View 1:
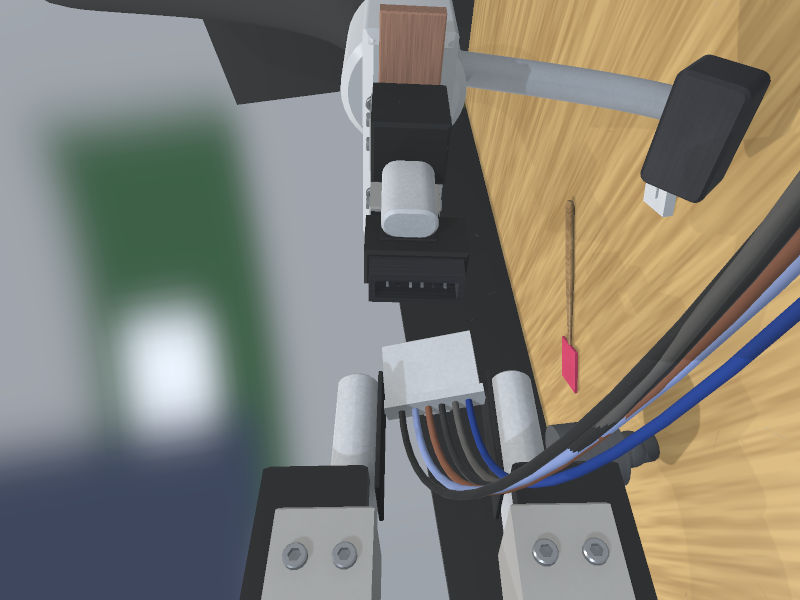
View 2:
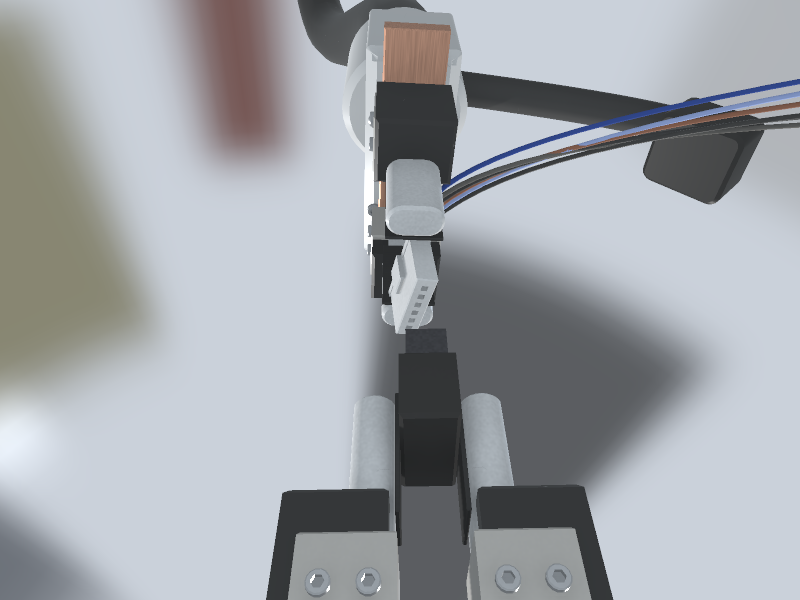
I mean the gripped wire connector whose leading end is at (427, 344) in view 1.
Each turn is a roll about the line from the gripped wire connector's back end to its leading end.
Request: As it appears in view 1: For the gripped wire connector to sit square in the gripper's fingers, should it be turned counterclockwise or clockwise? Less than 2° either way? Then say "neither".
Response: Clockwise

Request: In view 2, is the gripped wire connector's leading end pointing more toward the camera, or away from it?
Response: Toward

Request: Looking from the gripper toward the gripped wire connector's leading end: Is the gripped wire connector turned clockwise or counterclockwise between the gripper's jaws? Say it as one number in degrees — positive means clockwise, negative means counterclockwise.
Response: -11
